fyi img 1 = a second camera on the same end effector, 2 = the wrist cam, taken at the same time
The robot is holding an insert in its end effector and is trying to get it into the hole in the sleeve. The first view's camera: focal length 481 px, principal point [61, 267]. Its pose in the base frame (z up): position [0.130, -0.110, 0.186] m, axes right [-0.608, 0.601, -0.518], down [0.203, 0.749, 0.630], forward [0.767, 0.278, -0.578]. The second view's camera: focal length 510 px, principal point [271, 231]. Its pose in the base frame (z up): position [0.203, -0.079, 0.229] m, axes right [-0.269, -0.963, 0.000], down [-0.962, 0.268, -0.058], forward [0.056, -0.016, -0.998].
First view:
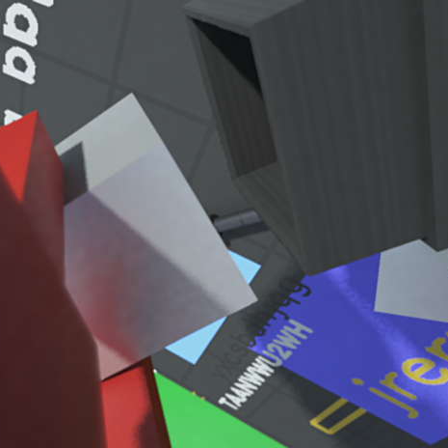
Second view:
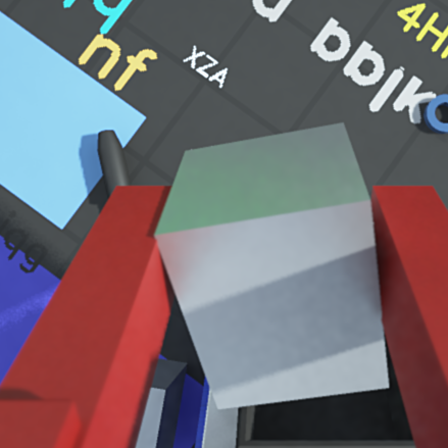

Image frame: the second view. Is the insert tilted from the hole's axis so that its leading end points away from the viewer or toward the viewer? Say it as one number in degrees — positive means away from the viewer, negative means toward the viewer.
2
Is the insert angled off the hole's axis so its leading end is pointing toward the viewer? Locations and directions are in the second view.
No
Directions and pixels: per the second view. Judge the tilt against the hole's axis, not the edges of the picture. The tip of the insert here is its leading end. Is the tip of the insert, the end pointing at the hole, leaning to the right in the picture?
Yes
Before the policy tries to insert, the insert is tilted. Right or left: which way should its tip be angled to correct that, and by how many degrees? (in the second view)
Left, 11 degrees
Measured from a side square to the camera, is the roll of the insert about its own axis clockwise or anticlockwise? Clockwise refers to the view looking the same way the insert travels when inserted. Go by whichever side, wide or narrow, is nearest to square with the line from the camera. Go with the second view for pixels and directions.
Clockwise
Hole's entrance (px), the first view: [238, 129]
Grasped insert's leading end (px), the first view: [189, 188]
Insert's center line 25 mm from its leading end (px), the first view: [84, 252]
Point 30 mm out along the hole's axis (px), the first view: [88, 193]
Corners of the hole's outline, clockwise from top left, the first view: [187, 20], [248, 42], [298, 257], [232, 179]
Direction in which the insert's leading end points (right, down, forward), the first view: [0.82, -0.50, -0.30]
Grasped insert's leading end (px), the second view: [298, 337]
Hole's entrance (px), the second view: [327, 372]
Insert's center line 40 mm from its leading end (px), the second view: [265, 187]
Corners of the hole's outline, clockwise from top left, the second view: [254, 322], [387, 322], [419, 437], [250, 437]
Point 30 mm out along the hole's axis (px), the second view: [335, 274]
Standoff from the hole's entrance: 11 mm
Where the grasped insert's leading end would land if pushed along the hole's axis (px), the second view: [296, 372]
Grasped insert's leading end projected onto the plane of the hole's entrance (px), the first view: [247, 164]
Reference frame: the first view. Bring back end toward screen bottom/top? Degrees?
Toward screen top, 10°
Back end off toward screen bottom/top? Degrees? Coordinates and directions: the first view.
Toward screen bottom, 10°
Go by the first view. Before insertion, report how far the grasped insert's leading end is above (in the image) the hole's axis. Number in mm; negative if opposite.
-7
